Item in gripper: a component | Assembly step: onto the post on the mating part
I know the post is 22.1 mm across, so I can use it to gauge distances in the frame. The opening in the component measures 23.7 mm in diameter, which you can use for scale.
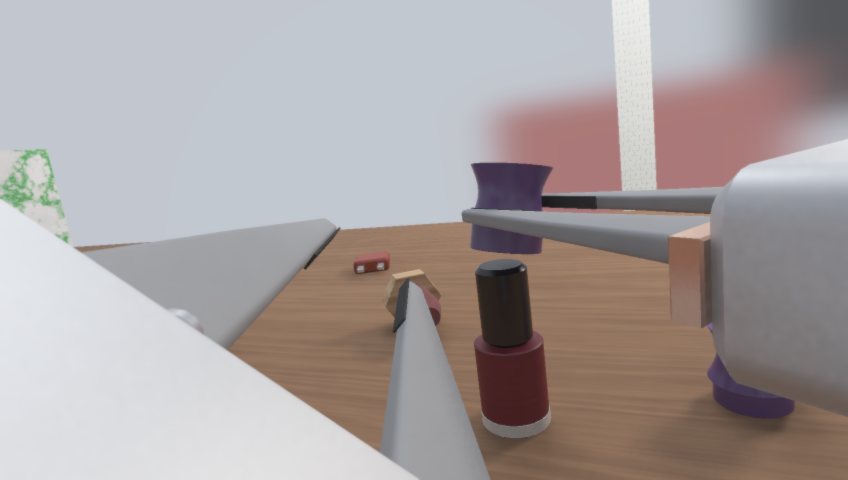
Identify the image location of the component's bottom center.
(505, 250)
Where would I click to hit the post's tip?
(500, 264)
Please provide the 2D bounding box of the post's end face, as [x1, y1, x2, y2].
[478, 259, 521, 270]
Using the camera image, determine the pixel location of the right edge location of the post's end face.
(521, 262)
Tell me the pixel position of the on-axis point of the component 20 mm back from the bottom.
(508, 201)
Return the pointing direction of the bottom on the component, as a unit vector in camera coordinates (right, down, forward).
[-0.06, 1.00, 0.08]
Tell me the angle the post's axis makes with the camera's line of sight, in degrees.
76
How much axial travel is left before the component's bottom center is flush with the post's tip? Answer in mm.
7 mm
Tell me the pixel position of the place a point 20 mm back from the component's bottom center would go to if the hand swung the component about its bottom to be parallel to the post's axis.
(500, 202)
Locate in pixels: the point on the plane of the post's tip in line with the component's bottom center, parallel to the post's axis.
(507, 265)
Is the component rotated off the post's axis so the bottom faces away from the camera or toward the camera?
Toward
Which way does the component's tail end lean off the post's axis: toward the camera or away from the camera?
Away
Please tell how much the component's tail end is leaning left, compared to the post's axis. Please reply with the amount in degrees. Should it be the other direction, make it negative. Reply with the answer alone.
-10
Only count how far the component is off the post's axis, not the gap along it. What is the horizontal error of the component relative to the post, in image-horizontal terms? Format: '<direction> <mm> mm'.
right 3 mm
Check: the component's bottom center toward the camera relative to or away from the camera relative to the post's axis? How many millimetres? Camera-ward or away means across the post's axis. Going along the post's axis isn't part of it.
3 mm toward
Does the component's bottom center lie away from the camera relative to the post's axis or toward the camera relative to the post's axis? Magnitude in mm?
3 mm toward
